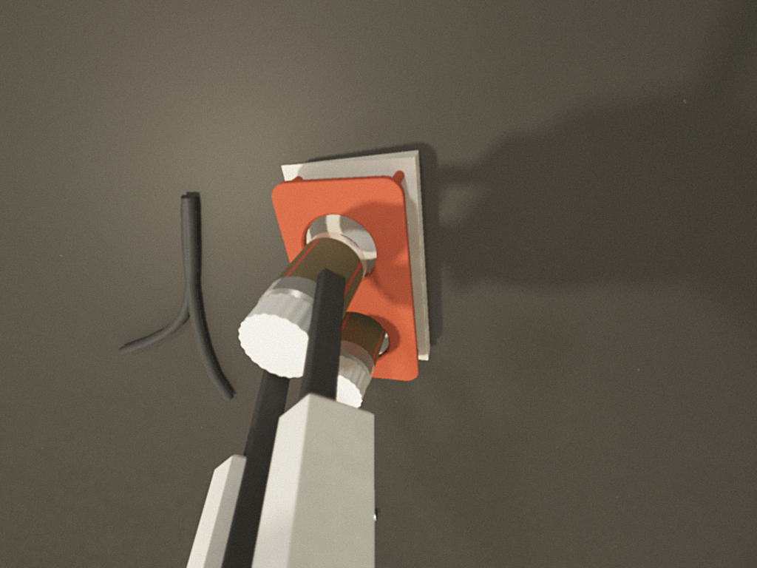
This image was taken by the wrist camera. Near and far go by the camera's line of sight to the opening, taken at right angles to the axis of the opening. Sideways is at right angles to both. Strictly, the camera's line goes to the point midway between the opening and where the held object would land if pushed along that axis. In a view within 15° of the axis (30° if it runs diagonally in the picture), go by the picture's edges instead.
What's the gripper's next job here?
It's lined up and straight, so slide it straight in.
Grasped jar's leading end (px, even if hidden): [336, 259]
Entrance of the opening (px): [338, 251]
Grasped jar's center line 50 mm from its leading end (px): [293, 324]
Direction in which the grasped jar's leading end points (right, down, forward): [0.24, -0.55, 0.80]
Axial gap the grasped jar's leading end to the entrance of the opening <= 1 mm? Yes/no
No
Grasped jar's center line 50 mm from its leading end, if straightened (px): [293, 324]
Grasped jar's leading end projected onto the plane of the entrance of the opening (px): [341, 252]
